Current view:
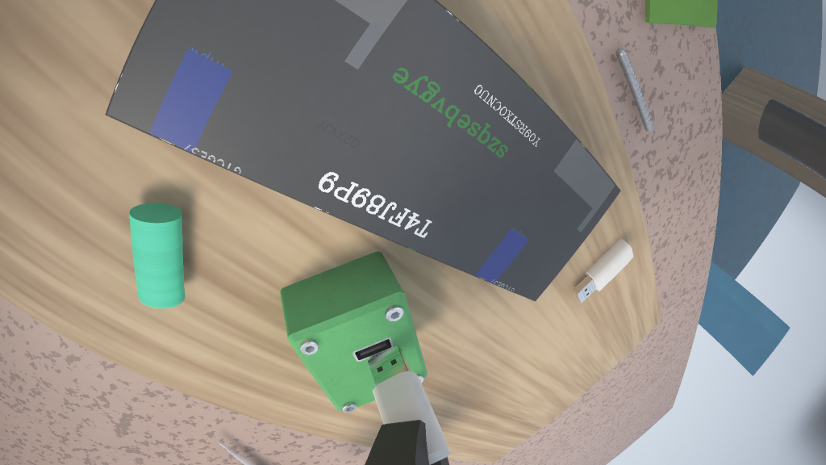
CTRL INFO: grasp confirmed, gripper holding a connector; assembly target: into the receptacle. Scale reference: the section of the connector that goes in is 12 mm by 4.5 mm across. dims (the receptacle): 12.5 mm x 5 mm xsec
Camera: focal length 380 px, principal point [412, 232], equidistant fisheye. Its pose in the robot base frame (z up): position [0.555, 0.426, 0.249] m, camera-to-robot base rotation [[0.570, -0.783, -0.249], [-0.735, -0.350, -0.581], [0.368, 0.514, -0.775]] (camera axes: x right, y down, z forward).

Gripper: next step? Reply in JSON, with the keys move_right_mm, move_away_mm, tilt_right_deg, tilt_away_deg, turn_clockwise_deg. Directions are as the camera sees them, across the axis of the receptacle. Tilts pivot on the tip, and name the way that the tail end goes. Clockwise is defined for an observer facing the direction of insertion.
{"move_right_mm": -2.9, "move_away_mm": -3.2, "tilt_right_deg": 3, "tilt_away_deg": -3, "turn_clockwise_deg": 15}
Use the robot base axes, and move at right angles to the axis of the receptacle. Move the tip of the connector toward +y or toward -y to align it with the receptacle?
+y
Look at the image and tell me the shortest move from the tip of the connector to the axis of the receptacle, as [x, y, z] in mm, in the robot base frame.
[0.0, 4.3, 0.0]
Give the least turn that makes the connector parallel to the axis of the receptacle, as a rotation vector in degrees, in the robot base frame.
[0, 4, 0]
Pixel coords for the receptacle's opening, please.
[373, 349]
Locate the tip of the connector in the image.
[384, 355]
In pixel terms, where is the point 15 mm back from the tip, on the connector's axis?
[398, 391]
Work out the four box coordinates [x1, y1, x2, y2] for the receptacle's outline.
[354, 338, 392, 360]
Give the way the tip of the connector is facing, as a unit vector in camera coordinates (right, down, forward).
[-0.33, -0.57, 0.75]
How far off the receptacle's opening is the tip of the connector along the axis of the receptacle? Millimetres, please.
1.6 mm
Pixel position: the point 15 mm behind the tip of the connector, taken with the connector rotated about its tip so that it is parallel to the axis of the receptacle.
[400, 389]
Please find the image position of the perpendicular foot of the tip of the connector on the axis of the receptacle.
[374, 353]
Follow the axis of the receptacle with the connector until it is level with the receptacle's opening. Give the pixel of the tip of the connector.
[383, 351]
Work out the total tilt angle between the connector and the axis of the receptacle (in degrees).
4
